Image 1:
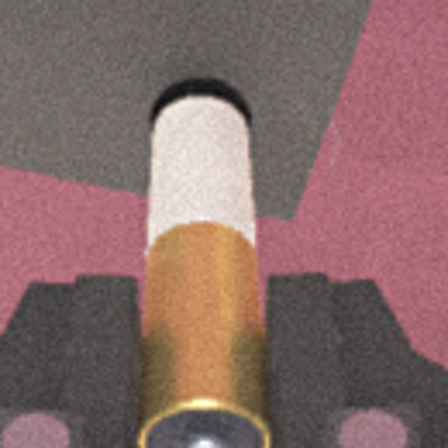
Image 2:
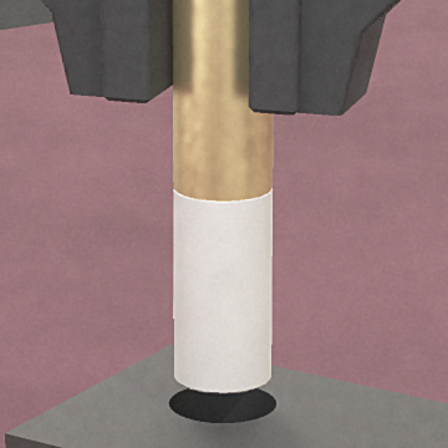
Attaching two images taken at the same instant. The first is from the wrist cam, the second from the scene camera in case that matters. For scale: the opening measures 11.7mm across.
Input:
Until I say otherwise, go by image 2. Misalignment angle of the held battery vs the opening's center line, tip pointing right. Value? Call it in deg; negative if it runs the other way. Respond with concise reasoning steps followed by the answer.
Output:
Tip at (222, 378)
30 mm back along its center line: (223, 109)
If it were straight, that would be at (223, 109)
The difference has a component of 0.0 px right
At about 9.56 px/mm, that's 0.0 / 9.56 = 0.0 mm
Its tail end leans asin(0.0 / 30) = 0° that way
Answer: 0
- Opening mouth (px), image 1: (200, 119)
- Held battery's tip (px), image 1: (200, 133)
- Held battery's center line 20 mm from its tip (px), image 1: (201, 250)
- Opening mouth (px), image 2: (222, 403)
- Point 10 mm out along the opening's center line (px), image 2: (222, 315)
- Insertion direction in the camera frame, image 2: [0.00, 0.96, 0.26]
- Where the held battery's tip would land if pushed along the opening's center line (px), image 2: (222, 403)
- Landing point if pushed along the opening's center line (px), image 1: (200, 119)
